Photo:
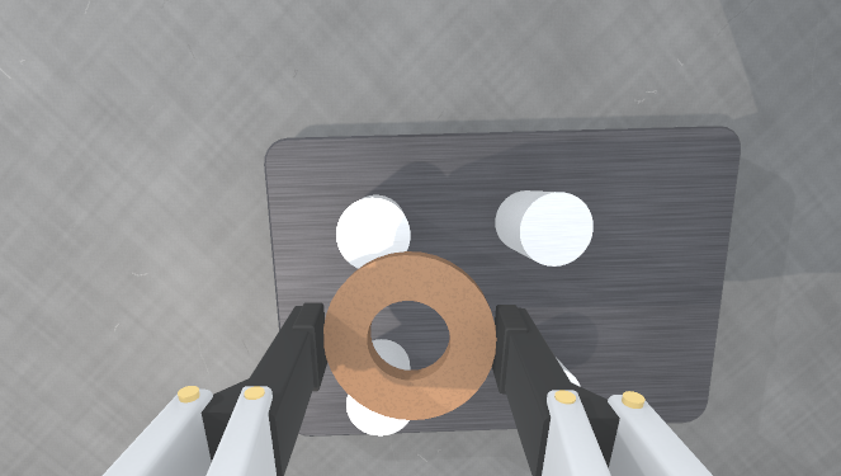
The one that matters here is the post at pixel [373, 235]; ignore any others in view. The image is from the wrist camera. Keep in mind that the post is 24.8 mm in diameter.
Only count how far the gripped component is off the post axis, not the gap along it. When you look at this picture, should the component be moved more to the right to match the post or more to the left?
left

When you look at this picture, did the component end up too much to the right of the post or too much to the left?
right

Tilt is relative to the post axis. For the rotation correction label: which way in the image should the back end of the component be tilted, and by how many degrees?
Right, 6°

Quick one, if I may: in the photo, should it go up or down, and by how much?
Up, 33 mm

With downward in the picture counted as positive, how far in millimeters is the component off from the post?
+33 mm
